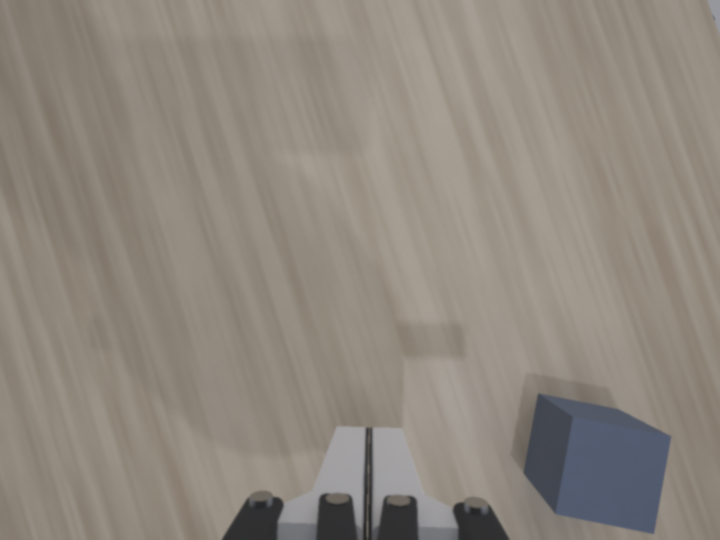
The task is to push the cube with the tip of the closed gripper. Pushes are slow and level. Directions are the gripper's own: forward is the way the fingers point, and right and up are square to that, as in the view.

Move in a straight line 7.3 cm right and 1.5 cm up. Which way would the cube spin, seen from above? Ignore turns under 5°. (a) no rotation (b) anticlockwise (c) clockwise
c

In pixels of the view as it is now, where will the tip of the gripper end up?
(602, 414)

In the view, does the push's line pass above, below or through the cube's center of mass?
Above it

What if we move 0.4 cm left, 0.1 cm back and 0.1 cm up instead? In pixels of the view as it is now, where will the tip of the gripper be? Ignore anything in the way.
(355, 453)

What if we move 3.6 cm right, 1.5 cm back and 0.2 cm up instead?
(495, 473)
